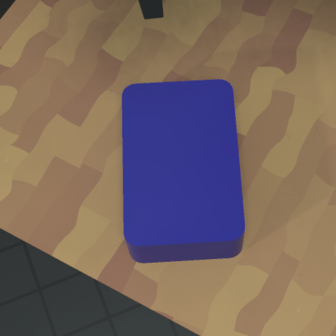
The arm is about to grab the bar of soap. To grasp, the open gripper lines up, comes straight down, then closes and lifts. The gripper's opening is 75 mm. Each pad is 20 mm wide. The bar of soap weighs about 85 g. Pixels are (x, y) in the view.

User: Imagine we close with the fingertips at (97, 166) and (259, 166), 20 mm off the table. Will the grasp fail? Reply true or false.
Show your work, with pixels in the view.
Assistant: Way in: clear.
The fingers overlap it by 4 mm from their tips.
Width at the pads: 53 mm
Once gripped, the pads press on it head-on.
Weight: about 85 g
Center of mass: (181, 169), 2 mm horizontally from the middle of where it's gripped
The pads can hold that.
Answer: false
